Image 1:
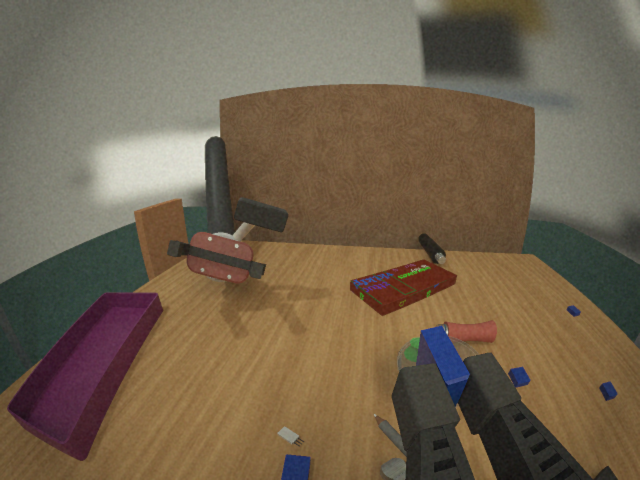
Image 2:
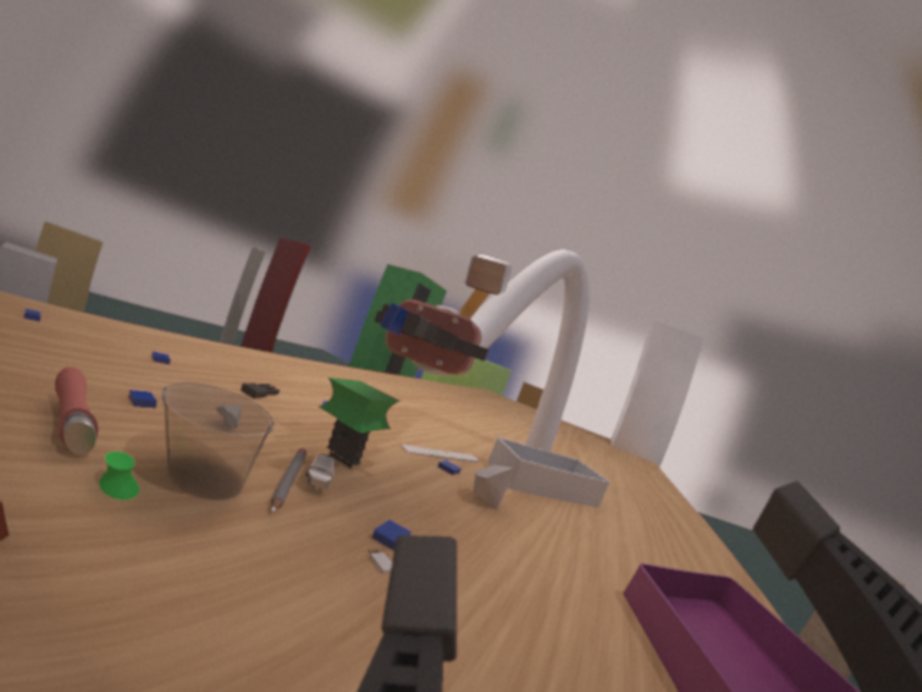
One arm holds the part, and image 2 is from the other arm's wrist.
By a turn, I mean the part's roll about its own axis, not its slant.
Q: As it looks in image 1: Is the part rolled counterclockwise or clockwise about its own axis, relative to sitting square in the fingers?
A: counterclockwise
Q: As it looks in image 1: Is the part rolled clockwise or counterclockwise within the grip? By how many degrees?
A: counterclockwise, 8.0 deg
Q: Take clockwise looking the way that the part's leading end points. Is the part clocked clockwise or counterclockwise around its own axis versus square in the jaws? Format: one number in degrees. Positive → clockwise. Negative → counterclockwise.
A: -8.0
